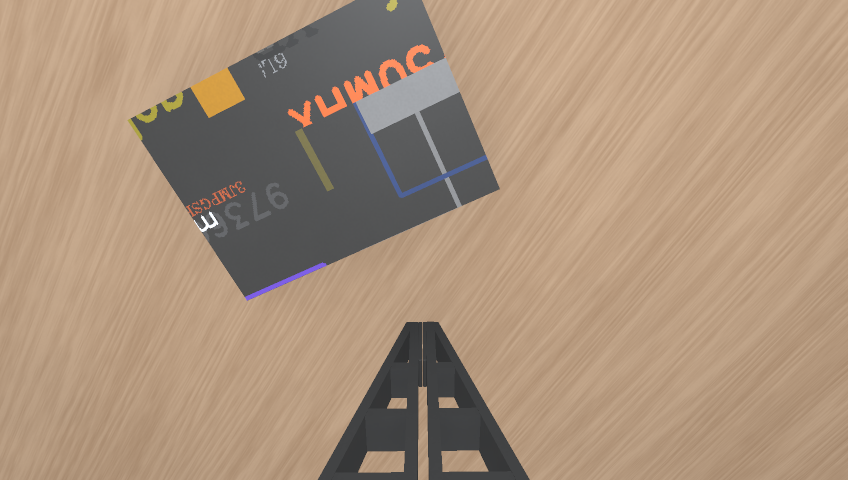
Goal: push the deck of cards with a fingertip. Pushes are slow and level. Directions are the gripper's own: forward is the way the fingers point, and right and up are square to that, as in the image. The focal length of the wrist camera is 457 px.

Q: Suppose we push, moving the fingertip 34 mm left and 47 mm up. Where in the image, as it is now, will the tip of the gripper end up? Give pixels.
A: (322, 216)

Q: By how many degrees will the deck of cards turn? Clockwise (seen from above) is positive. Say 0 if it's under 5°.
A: 17

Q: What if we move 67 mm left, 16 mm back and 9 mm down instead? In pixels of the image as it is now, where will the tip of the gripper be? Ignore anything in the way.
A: (233, 381)

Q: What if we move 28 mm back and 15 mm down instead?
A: (422, 418)

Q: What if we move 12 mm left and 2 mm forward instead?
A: (391, 331)

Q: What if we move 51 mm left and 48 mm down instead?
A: (299, 435)
